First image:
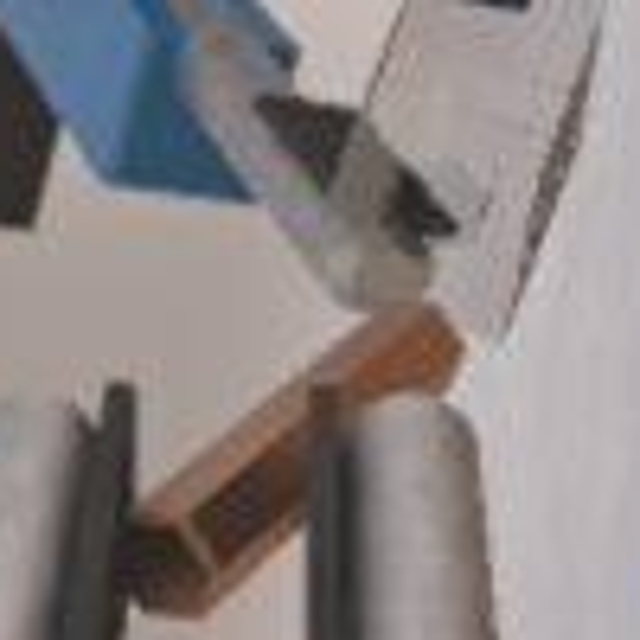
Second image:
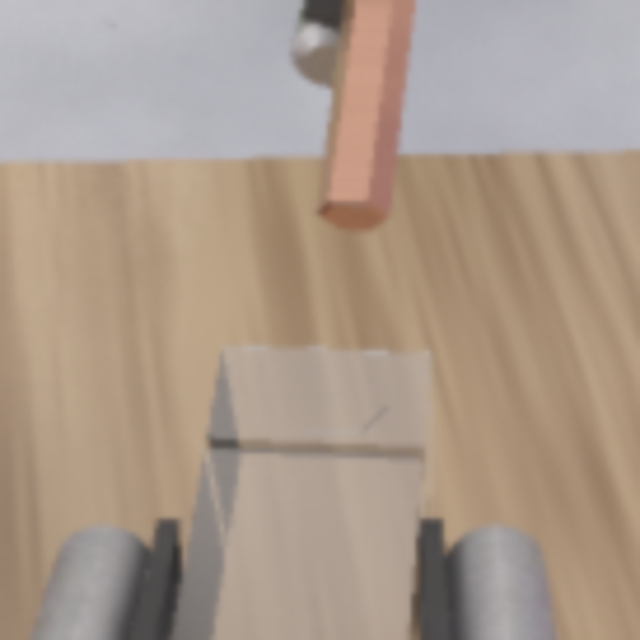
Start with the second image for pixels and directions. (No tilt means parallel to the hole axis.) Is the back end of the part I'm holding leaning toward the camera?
Yes.
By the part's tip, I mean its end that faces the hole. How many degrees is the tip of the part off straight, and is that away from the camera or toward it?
17°, away from the camera
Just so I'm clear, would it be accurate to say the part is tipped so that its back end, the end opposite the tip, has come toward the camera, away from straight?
Yes
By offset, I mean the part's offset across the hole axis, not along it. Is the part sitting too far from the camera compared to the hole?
Yes
